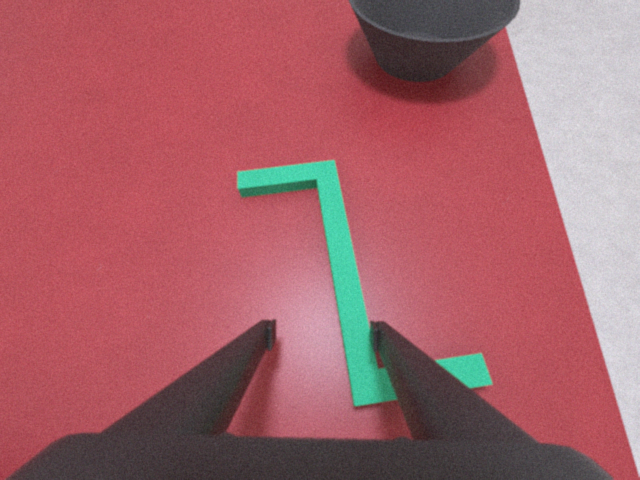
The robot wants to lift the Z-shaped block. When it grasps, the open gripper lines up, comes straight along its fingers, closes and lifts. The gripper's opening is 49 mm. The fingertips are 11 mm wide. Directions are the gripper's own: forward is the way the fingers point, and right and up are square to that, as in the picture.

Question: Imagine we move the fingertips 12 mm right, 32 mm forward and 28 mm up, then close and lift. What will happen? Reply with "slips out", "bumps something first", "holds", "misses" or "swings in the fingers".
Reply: holds
